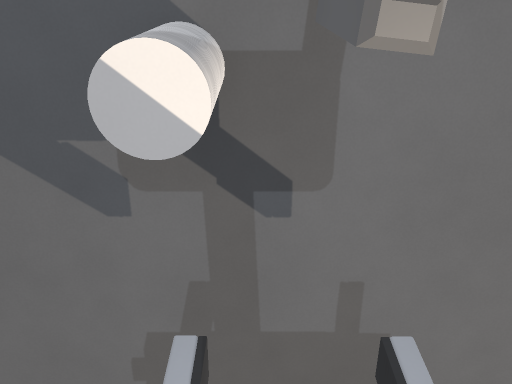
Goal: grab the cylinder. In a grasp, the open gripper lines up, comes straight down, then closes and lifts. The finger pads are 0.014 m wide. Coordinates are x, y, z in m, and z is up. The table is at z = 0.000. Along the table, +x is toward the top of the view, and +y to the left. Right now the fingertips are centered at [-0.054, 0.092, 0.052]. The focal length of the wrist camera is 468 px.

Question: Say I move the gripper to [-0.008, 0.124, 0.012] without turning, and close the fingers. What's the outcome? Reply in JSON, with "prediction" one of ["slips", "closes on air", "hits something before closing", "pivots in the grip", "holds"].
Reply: {"prediction": "closes on air"}

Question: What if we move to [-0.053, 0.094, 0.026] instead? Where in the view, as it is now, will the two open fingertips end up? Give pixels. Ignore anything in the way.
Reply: [208, 293] and [351, 293]

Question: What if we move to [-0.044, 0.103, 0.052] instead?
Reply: [162, 323] and [337, 324]
